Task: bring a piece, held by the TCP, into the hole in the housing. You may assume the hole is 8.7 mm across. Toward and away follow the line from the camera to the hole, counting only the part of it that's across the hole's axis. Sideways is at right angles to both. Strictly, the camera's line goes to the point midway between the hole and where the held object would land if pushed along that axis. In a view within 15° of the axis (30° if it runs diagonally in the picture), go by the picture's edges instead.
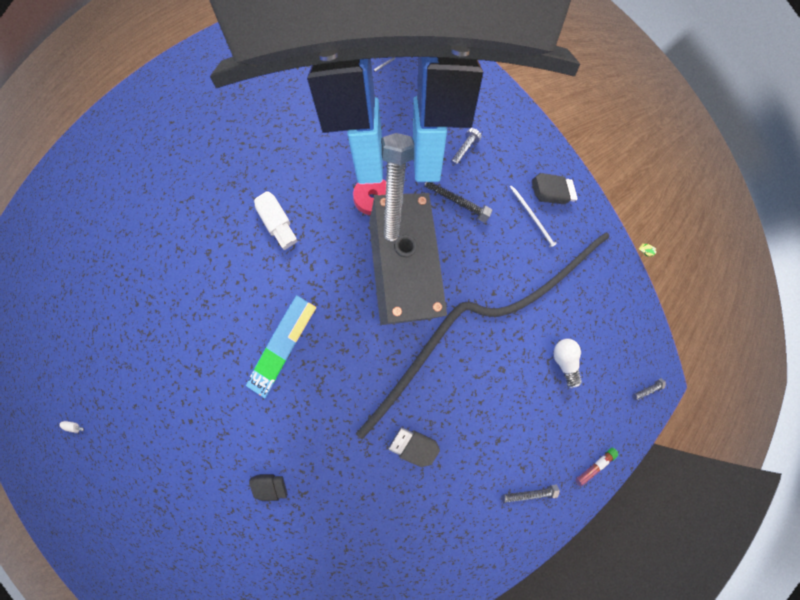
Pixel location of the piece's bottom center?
(391, 235)

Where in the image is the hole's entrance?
(406, 245)

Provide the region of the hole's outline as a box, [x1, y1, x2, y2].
[398, 237, 413, 252]

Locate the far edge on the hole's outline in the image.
(409, 238)

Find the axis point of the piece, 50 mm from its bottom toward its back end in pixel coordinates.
(397, 154)

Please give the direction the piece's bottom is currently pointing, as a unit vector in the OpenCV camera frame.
[-0.07, 0.49, 0.87]

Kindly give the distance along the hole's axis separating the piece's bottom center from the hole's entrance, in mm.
14.6 mm

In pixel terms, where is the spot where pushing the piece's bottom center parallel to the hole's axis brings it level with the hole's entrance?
(387, 243)

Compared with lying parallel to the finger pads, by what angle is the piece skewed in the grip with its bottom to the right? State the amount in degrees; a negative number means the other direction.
-5

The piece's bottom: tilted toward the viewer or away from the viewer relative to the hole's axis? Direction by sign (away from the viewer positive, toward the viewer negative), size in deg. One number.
-19

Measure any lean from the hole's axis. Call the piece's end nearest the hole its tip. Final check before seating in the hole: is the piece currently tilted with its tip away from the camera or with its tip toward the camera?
It is tilted with its tip 19° toward the camera.

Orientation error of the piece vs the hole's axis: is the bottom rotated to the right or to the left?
Right

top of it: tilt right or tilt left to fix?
right
